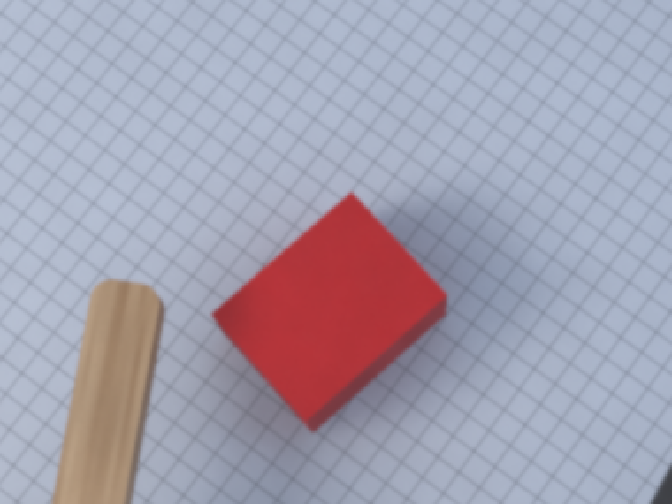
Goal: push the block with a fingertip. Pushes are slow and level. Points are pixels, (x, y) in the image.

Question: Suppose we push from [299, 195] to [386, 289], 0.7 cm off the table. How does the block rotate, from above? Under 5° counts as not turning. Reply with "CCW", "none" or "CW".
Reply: CW
